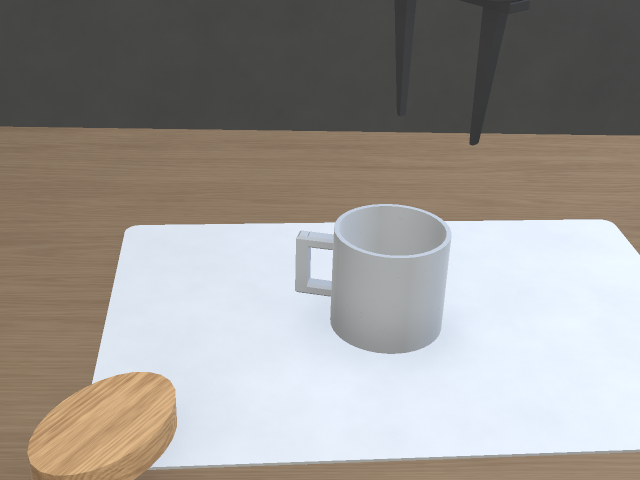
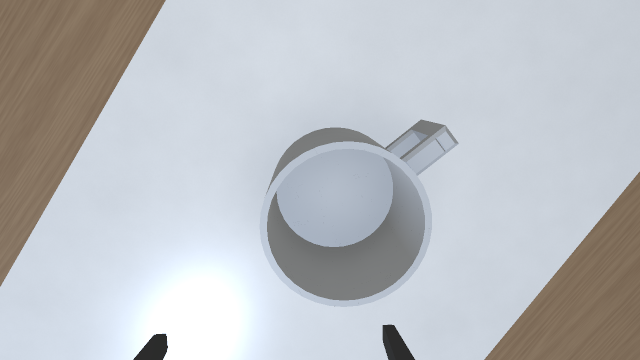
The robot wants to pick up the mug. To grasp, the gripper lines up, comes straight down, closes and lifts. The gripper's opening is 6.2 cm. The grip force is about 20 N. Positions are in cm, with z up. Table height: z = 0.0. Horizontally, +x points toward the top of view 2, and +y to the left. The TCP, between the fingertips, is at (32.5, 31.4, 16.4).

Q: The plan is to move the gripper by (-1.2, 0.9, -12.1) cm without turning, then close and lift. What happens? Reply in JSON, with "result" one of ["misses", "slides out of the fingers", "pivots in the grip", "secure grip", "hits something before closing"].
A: {"result": "secure grip"}

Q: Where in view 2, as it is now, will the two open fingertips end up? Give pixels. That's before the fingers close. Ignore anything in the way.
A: (219, 237) and (327, 233)
